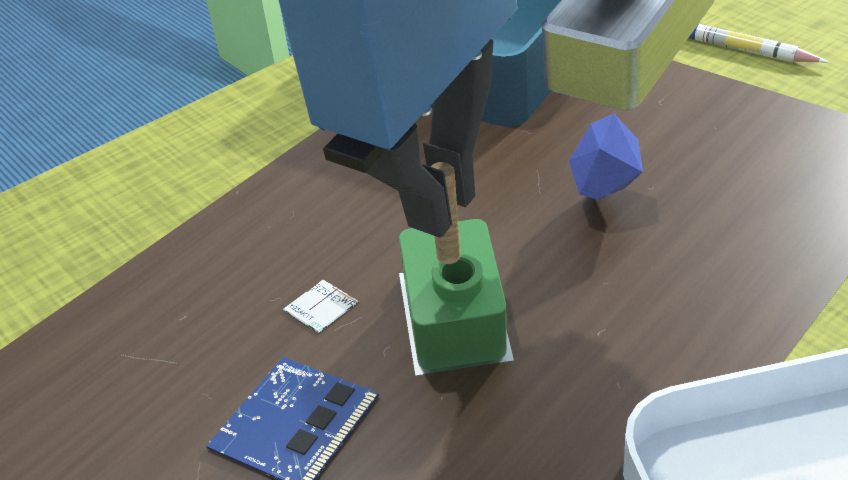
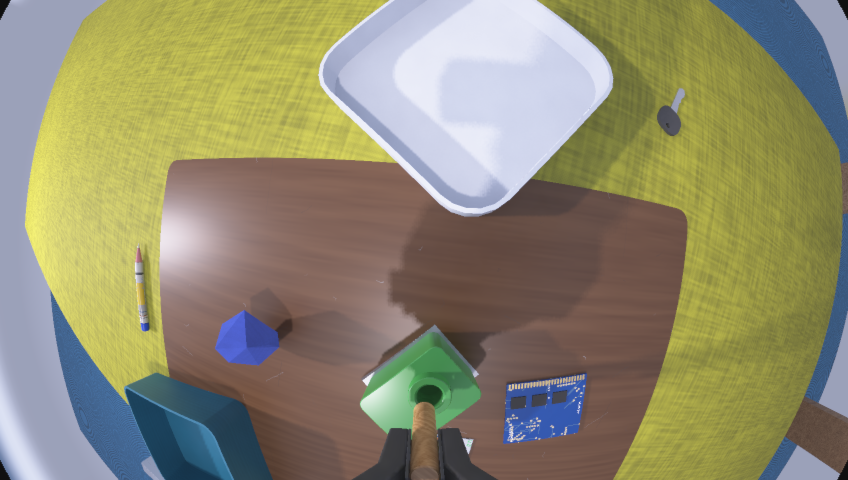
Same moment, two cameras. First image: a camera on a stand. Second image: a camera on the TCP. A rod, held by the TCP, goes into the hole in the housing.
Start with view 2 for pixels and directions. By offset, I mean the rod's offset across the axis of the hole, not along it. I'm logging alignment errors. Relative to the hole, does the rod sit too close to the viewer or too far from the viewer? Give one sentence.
It sits too far from the viewer.

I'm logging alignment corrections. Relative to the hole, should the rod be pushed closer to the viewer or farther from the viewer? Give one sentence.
It should be pushed closer to the viewer.

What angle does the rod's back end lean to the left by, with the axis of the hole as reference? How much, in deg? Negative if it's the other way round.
0

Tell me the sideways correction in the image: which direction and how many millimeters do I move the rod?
Right, 3 mm

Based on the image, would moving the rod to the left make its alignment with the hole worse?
Yes
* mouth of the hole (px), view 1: [457, 270]
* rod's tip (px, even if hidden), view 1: [448, 255]
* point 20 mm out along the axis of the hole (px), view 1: [454, 238]
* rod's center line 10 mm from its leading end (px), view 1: [447, 239]
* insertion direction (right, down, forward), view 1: [0.07, 0.67, 0.74]
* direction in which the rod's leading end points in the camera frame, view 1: [0.07, 0.68, 0.73]
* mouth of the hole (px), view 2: [429, 397]
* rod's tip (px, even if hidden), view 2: [424, 410]
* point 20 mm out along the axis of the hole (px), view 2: [431, 417]
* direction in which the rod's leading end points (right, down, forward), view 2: [0.00, 0.06, 1.00]
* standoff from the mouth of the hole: 3 mm
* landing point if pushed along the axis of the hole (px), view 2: [424, 407]
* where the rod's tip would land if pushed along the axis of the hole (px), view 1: [449, 261]

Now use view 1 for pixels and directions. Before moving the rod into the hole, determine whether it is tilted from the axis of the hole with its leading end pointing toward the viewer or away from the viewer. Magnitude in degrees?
1° toward
